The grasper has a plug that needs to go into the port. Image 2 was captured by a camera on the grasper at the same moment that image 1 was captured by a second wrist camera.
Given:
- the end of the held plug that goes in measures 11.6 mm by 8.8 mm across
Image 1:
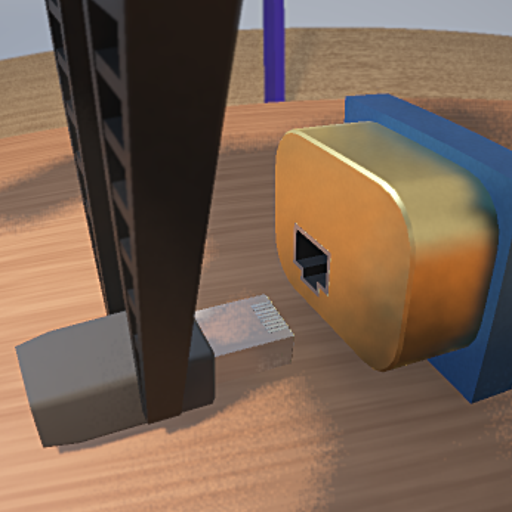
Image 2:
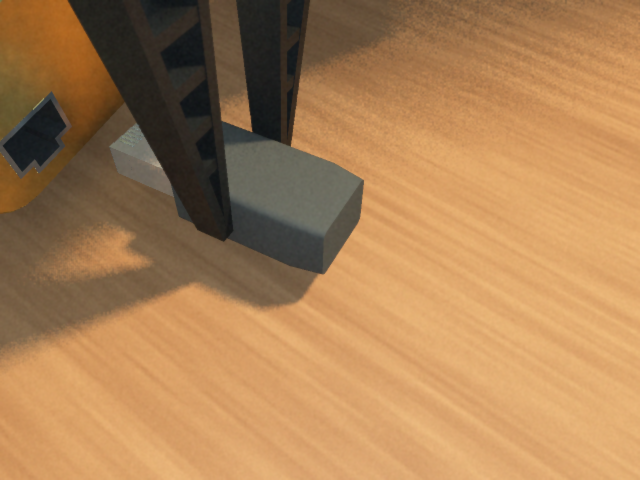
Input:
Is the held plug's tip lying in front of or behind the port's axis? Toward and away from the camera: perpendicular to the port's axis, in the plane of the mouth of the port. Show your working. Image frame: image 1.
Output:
Image 1: tip at (279, 327), port at (311, 258)
Image 2: tip at (133, 141), port at (36, 135)
Let g be the gap along the axis, d the offset away from image 1's camera, and s the offset downward in image 1
s ≈ 11.0 mm
In image 1 it looks 8.1 mm out along the axis: 0.9 g + 0.43 d - 0.02 s = 8.1
In image 2 it looks -6.2 mm across the axis (down is positive): 0.99 d - 0.14 s = -6.2
Solving: g = 11.5 mm, d = -4.7 mm
Answer: in front
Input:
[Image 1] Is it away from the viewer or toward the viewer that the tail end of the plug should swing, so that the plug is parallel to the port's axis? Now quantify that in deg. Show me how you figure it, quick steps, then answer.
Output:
If it were straight, the plug would be seen about 69° from end-on
It's seen about 69° from end-on
Its tail end leans 69 - 69 = 0°
Answer: 0°
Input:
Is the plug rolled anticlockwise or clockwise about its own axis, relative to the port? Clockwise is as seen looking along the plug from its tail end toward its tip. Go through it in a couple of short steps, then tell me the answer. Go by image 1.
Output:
Across its tip, its midline runs from (265, 307) to (293, 349)
Matched to the port, that would run from (265, 311) to (294, 345)
So it's rolled about 8° clockwise
Answer: clockwise
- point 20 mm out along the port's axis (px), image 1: (211, 280)
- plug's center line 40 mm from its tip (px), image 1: (54, 389)
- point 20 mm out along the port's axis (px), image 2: (124, 173)
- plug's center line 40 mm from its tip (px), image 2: (319, 217)
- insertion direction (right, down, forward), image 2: [-0.88, -0.37, 0.29]
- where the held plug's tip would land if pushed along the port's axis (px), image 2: (86, 122)
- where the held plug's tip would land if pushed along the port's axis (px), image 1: (336, 313)
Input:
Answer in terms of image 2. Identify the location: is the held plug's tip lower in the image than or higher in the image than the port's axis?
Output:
higher
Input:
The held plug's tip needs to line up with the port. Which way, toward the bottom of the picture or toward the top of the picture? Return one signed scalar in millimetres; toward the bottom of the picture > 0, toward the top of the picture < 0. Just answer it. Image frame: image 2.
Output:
5.9
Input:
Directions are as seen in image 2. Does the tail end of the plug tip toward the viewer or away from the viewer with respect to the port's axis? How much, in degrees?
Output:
0°
